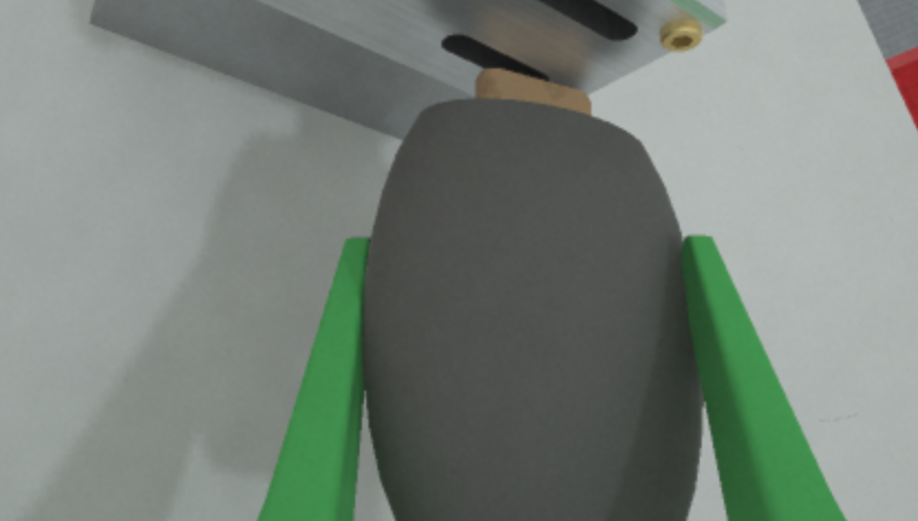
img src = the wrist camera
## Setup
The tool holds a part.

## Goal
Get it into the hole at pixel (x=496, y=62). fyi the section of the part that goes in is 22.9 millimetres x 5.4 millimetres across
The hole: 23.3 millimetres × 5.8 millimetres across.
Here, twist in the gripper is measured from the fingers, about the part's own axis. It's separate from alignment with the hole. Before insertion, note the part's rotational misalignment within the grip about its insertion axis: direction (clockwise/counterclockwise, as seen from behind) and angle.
Clockwise, 26°
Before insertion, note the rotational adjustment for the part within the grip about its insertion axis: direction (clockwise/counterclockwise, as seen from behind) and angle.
Counterclockwise, 26°
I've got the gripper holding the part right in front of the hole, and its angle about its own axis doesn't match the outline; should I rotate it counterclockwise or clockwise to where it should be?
Rotate it 14° clockwise.
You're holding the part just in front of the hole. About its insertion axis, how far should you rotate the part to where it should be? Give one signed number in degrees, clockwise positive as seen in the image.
+14°
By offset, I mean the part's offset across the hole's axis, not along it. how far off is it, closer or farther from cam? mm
farther, 5.7 mm
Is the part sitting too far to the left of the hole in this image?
No
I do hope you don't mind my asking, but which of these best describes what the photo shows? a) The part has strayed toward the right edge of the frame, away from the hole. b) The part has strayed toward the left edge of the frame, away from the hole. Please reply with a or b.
a
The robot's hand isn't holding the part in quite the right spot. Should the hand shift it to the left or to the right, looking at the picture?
It should shift it to the left.
